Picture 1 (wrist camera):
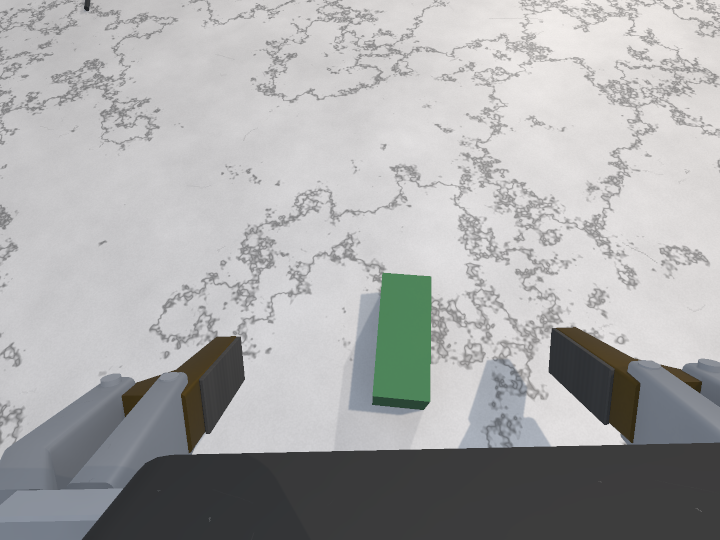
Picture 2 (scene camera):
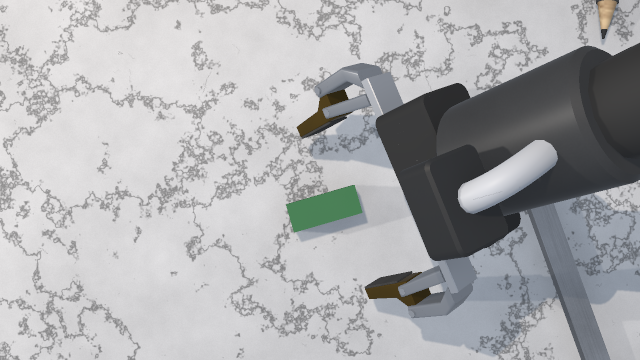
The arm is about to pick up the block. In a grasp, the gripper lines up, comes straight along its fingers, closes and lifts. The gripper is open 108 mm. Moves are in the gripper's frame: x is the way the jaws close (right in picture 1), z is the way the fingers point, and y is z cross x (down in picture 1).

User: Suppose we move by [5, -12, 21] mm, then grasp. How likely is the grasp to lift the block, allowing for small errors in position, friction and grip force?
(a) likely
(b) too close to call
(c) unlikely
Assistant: a

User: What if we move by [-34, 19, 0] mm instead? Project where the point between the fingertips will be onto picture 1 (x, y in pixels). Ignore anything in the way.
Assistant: [304, 406]

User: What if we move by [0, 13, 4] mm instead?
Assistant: [396, 383]

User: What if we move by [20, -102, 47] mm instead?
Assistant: [429, 80]
